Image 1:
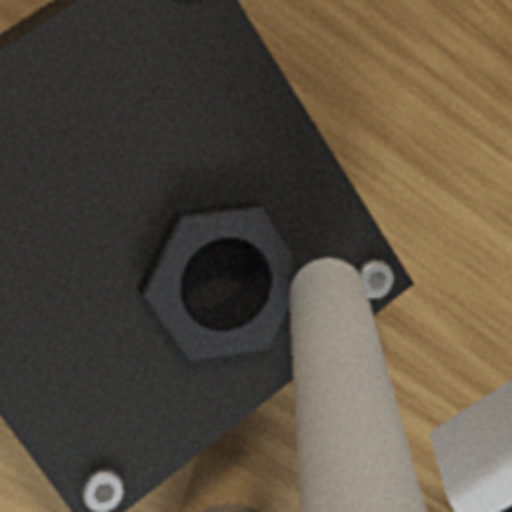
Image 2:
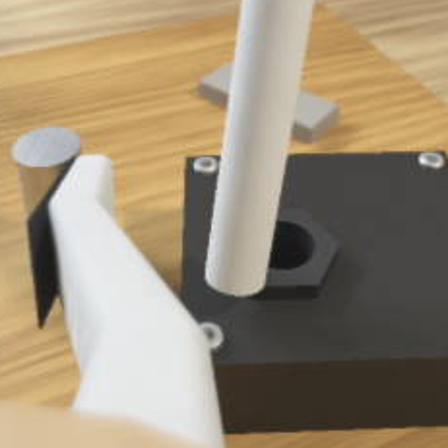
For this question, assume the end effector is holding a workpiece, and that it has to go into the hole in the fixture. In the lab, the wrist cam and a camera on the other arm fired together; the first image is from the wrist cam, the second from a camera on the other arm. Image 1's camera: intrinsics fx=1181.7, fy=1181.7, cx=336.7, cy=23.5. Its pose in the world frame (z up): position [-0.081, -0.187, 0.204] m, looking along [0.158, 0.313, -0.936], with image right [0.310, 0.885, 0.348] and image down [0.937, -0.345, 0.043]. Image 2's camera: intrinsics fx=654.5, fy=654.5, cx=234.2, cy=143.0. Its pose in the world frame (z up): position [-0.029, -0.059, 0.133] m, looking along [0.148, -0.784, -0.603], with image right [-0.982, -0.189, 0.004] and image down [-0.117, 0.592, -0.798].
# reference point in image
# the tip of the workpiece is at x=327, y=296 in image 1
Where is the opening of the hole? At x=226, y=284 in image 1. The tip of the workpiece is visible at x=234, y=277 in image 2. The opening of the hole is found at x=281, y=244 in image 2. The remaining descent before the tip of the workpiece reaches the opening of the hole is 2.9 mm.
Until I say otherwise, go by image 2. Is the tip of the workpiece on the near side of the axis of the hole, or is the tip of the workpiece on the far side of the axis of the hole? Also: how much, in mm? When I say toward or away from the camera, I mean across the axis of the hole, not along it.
near side, 12.6 mm

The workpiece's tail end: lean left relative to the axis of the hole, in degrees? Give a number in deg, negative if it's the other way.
-6.4

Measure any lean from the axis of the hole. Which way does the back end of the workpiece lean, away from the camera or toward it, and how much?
Away from the camera, 16.0 degrees.

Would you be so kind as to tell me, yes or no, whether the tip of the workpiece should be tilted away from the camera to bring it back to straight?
Yes

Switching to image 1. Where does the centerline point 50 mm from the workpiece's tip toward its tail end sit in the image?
x=349, y=427

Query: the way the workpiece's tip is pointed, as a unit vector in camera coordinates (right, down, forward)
[-0.06, -0.07, 1.00]

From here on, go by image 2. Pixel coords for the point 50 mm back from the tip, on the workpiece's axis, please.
x=273, y=30

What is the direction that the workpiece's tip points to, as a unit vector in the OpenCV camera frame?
[-0.13, 0.92, 0.36]

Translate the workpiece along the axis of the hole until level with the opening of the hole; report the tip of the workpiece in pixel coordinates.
x=234, y=287

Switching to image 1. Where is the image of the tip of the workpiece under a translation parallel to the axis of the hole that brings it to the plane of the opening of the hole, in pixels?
x=321, y=291

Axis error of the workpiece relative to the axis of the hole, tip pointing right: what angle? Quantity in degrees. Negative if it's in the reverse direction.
17.2

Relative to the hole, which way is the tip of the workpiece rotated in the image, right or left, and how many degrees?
Right, 17.2 degrees
